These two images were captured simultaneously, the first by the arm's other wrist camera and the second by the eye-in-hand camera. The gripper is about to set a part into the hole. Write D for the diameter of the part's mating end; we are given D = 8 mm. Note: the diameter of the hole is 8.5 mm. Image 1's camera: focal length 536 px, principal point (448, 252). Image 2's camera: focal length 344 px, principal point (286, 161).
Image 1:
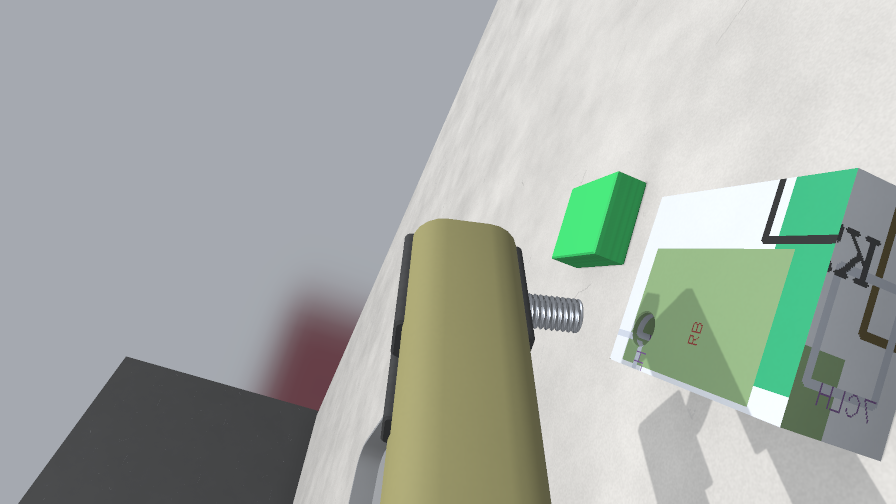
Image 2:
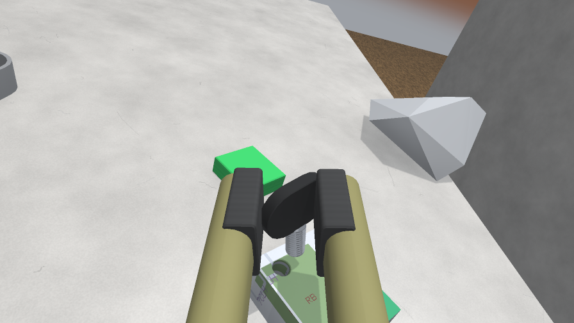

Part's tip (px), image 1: (578, 316)
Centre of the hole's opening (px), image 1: (642, 329)
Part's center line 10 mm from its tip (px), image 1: (534, 311)
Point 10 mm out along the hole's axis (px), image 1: (607, 316)
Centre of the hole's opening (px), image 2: (281, 267)
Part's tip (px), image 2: (295, 249)
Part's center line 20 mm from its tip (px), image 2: (296, 215)
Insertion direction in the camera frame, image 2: [-0.26, 0.77, 0.58]
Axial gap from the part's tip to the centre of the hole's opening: 19.2 mm
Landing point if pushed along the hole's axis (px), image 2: (283, 277)
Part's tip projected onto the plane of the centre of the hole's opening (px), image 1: (649, 341)
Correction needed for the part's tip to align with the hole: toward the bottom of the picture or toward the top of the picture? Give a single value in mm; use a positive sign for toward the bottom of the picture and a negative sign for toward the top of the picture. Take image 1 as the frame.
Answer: -2.3
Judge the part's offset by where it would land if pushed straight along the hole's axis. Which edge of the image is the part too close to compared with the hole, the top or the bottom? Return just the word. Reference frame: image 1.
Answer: bottom
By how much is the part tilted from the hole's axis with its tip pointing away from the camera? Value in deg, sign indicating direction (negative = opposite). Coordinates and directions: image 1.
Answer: -8
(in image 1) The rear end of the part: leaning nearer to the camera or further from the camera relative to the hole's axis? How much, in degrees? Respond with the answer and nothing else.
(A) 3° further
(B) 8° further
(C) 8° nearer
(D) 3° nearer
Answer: B
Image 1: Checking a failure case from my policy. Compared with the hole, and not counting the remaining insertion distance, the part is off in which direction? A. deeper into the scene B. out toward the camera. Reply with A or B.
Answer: B
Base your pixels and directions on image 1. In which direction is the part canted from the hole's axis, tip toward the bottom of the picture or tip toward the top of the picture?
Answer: Up
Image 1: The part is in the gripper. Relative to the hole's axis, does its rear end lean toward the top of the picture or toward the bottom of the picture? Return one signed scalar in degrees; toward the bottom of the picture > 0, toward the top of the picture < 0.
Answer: 13
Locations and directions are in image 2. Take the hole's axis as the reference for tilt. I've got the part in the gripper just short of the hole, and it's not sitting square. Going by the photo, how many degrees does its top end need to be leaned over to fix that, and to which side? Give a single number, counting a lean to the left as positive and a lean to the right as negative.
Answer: -13°
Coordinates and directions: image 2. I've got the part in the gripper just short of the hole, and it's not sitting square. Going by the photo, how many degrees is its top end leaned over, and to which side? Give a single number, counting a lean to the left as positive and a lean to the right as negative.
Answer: 13°
